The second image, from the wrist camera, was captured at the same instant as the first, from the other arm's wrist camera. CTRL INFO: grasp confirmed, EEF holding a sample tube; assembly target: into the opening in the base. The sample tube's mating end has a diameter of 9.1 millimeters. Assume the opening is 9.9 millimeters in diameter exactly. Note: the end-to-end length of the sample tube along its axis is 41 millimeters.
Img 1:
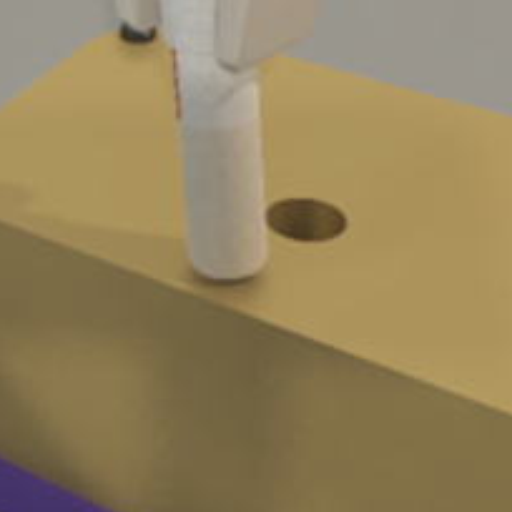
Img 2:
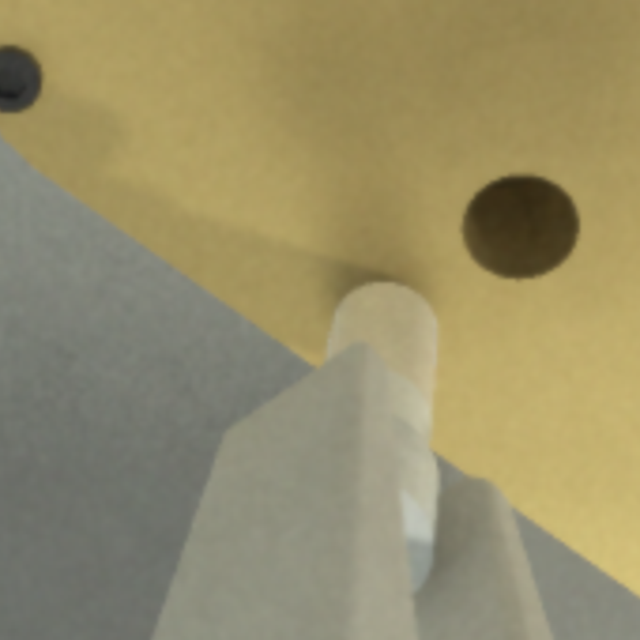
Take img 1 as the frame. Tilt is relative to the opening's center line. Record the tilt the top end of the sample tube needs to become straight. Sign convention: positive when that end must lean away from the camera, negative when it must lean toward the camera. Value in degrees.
-6°
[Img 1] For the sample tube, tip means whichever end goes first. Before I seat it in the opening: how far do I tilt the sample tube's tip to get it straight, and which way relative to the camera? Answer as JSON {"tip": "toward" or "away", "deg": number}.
{"tip": "away", "deg": 6}
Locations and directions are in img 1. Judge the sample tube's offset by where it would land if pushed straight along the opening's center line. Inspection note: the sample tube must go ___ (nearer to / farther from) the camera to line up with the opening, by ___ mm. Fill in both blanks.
Farther from, 11.8 mm
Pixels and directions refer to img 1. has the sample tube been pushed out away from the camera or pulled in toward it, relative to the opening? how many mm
pulled in toward the camera, 11.8 mm
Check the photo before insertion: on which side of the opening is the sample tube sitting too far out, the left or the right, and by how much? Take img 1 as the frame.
The left, 8.6 mm
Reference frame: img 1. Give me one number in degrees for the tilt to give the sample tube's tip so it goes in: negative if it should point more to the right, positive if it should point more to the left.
+6°
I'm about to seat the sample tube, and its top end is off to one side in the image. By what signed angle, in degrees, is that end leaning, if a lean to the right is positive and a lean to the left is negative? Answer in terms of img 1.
-6°
